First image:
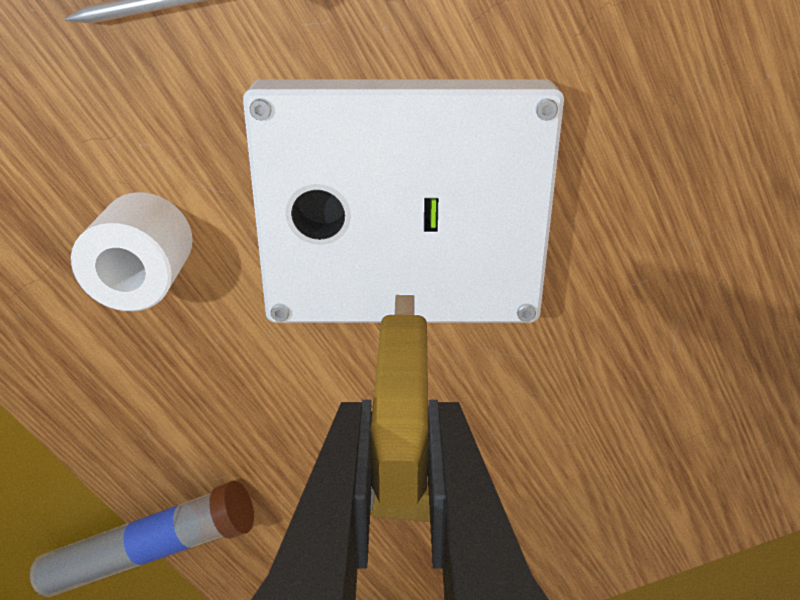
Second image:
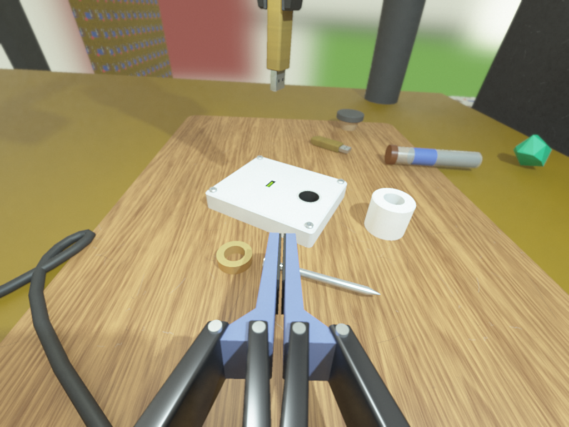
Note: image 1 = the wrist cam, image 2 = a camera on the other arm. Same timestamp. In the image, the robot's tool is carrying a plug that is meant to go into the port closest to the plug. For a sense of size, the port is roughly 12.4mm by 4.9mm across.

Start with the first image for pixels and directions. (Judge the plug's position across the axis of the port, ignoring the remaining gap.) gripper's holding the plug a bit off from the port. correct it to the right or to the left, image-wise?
to the right
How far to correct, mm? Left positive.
-8.6 mm
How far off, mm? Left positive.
8.6 mm
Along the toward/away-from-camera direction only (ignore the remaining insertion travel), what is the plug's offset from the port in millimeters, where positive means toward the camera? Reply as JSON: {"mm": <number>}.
{"mm": 8.9}
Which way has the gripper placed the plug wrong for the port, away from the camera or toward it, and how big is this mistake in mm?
Toward the camera, 8.9 mm.
